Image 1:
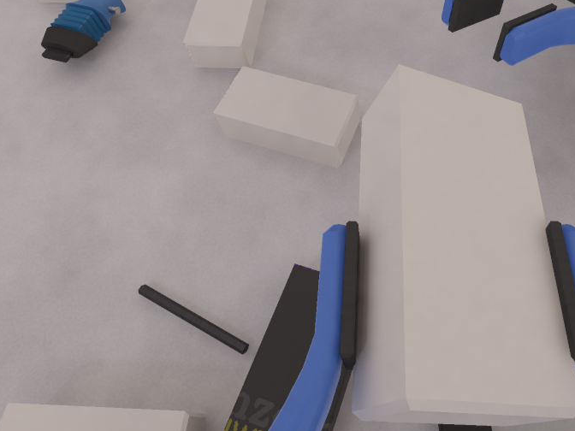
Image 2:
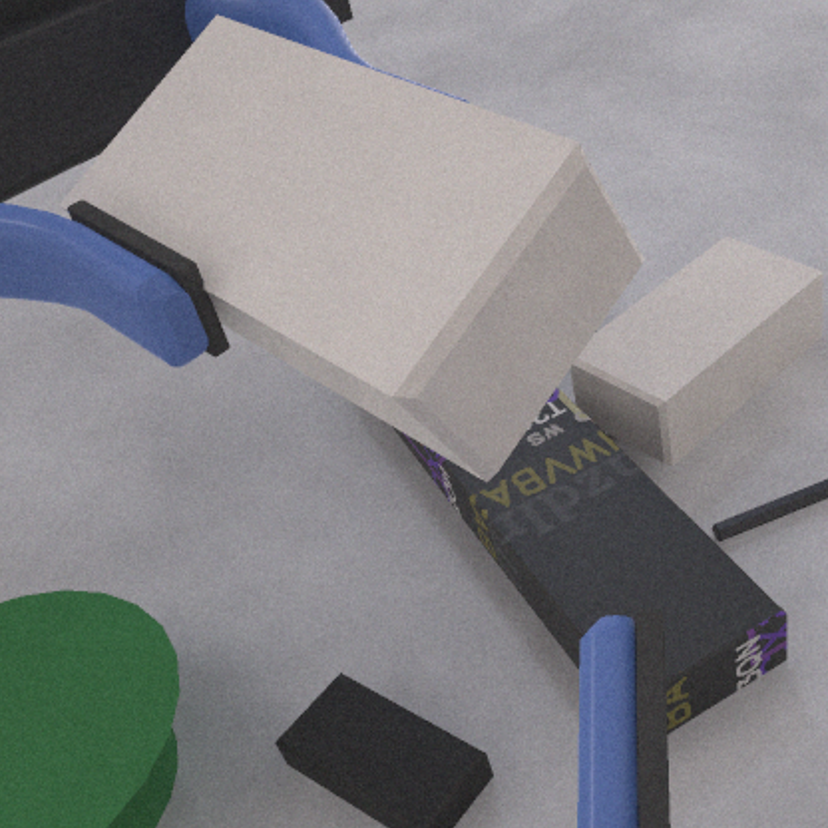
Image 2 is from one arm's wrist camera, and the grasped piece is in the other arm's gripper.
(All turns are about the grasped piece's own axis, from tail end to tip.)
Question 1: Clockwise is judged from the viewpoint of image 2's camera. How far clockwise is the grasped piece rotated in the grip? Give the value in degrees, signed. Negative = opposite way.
-24

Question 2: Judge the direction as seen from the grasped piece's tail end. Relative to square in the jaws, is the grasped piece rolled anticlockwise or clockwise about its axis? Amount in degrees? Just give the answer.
clockwise, 24°

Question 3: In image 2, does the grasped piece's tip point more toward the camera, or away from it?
toward

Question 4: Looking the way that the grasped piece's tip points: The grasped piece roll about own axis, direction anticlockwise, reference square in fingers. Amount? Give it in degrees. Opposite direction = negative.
-24

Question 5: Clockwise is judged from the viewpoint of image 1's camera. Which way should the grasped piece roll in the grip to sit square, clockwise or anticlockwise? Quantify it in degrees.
anticlockwise, 24°
